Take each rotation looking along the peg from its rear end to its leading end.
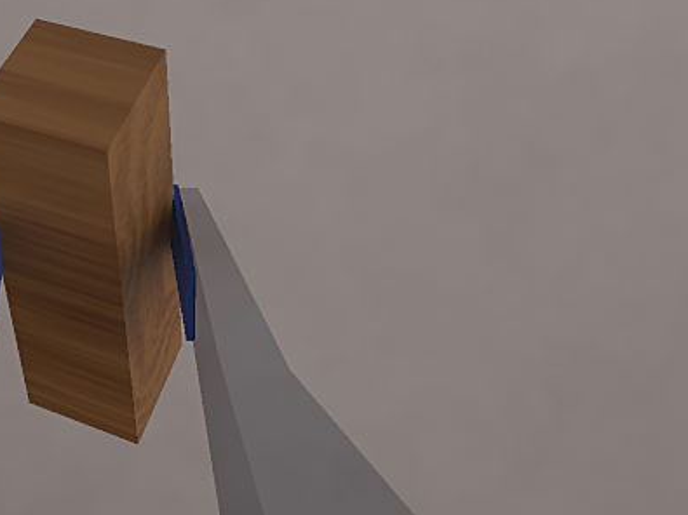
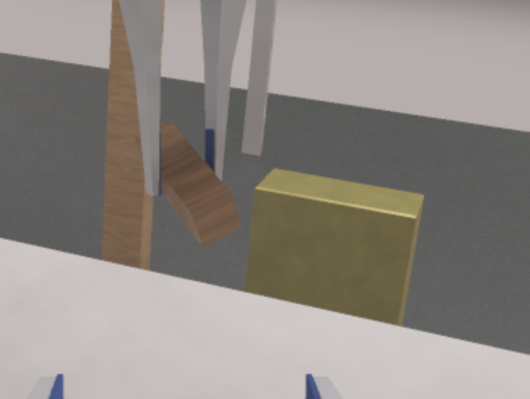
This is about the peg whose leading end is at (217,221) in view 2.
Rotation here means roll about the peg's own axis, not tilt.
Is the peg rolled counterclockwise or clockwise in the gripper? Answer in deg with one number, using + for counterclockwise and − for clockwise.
-24.6
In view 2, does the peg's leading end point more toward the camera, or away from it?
toward
